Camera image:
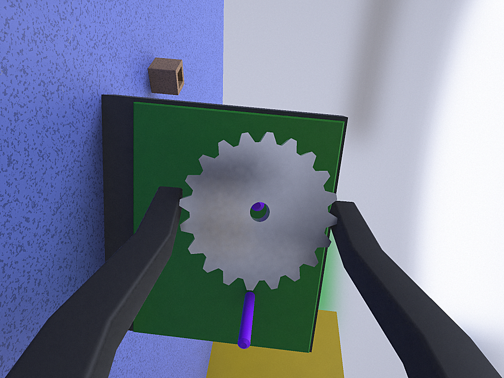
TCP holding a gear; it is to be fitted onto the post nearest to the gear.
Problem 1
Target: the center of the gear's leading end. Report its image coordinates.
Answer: (257, 209)

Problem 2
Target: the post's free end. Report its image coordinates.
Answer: (257, 205)

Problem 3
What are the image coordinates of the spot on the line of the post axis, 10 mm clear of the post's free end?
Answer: (255, 213)

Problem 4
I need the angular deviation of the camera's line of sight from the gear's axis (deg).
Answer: 8 degrees

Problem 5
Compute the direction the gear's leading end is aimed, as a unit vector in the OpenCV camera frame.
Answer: [-0.08, -0.05, 1.00]

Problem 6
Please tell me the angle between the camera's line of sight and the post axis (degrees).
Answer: 18 degrees

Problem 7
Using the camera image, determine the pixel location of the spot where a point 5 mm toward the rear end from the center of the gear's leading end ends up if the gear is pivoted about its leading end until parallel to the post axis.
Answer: (256, 213)

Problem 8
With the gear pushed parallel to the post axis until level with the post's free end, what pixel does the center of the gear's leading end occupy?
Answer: (258, 202)

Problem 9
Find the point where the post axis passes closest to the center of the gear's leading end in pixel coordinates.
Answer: (255, 212)

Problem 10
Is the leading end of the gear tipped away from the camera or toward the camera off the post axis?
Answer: away

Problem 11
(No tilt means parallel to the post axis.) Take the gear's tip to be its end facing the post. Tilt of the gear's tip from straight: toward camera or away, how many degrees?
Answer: Away, 13°

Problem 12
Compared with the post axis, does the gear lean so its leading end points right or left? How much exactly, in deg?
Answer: left, 6 degrees

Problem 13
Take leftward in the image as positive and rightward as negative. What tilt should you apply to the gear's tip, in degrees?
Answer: -6°

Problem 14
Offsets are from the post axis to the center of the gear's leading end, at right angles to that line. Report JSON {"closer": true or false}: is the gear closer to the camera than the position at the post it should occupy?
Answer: {"closer": true}

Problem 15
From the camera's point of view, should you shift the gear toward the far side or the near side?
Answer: The far side

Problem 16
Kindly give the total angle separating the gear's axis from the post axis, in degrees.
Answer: 15 degrees
